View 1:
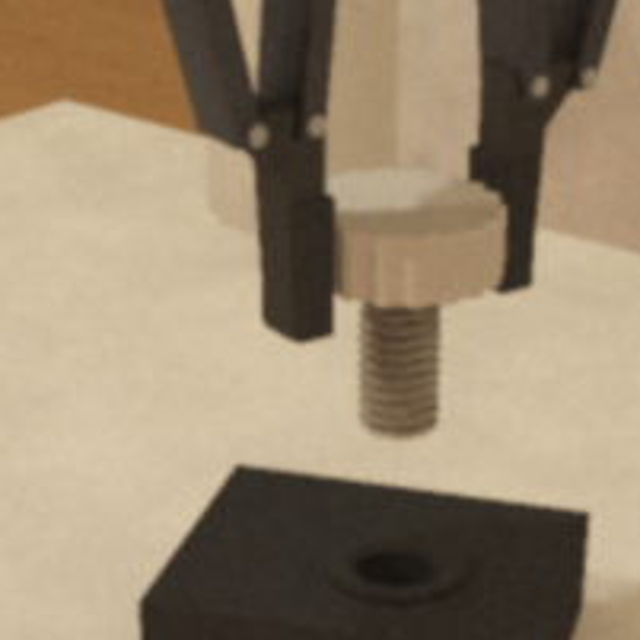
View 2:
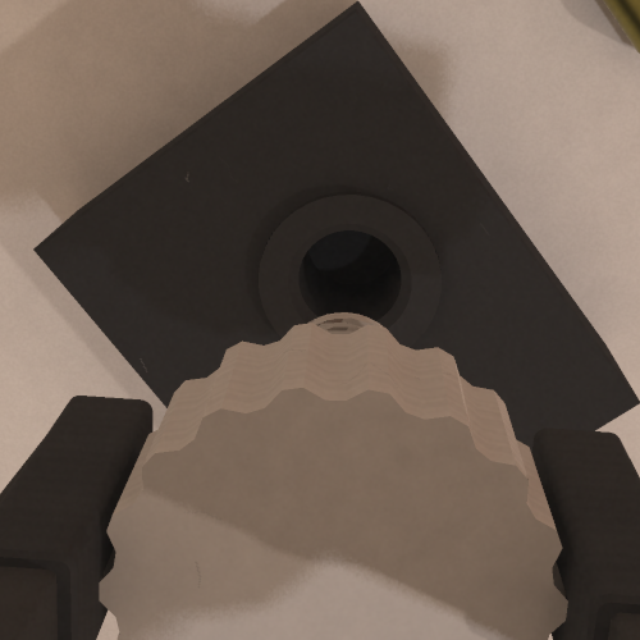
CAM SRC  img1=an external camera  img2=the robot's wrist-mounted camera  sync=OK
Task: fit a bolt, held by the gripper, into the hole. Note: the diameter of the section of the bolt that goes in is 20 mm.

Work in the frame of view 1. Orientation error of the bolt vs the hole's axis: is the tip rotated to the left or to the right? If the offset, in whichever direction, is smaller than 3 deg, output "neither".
neither
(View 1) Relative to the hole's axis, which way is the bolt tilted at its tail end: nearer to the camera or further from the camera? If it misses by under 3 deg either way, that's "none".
none
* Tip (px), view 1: (398, 424)
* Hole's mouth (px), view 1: (395, 563)
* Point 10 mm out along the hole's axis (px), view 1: (396, 527)
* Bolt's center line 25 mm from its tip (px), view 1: (399, 325)
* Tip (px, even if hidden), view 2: (343, 367)
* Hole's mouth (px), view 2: (349, 283)
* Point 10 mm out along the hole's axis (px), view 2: (348, 301)
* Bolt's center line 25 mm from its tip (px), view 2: (339, 450)
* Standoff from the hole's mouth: 3.78 cm
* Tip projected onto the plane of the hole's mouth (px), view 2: (349, 283)
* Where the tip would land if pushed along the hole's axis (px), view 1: (395, 563)
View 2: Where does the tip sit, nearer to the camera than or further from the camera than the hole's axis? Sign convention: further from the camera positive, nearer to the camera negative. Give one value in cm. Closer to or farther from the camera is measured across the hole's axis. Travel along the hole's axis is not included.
+0.02
